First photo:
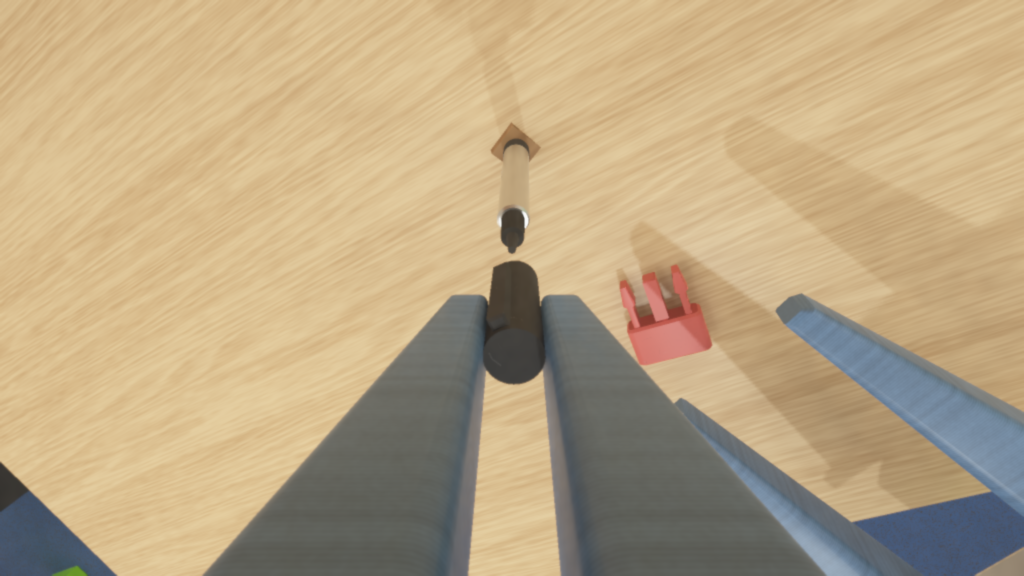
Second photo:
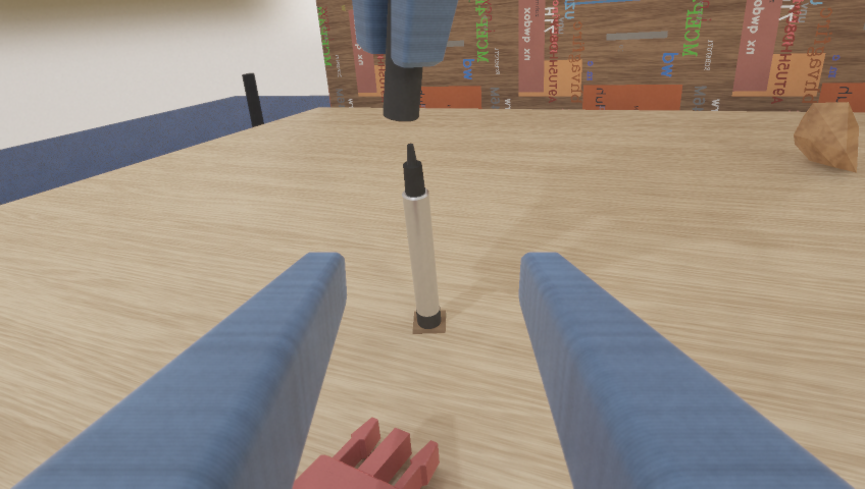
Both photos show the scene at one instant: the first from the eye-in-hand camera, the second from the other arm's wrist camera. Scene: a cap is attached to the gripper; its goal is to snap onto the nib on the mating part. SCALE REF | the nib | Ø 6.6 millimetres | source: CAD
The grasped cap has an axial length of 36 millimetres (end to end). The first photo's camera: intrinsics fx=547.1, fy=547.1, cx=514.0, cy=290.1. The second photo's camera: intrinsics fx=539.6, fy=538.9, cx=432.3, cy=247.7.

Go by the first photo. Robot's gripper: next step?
Tilt the cap's tail end 11° to the far side, pivoting on its leading end. Move the cap 1.0 mm left and 2.6 mm to the near side. Then slide it straight on.
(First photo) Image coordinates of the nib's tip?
(511,250)
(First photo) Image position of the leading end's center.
(515,281)
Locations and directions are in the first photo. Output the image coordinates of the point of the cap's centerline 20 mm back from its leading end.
(514,317)
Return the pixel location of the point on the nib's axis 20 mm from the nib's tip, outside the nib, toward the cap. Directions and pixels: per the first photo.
(509,295)
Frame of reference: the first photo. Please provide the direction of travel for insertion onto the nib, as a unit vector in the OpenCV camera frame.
[0.02, -0.54, 0.84]
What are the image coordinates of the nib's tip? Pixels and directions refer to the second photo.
(410,144)
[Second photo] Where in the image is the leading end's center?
(400,116)
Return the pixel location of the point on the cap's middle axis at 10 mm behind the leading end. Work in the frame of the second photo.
(403,81)
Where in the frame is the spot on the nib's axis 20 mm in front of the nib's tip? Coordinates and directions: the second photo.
(403,80)
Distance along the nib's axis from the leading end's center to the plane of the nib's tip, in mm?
10.2 mm
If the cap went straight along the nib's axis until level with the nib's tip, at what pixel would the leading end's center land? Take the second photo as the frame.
(404,148)
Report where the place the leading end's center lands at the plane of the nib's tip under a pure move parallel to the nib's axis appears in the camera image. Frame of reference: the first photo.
(515,260)
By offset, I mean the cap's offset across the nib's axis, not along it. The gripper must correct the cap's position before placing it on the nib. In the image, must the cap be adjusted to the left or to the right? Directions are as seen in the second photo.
To the right
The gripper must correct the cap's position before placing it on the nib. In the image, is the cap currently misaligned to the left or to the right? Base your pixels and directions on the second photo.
To the left
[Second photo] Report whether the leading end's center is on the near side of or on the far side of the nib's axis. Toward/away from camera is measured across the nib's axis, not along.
near side
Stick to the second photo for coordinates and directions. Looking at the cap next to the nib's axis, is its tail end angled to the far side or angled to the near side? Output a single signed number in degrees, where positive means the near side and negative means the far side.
-5
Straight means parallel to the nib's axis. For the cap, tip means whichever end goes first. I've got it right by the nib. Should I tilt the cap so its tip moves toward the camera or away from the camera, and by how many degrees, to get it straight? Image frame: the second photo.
Tip away from the camera, 5°
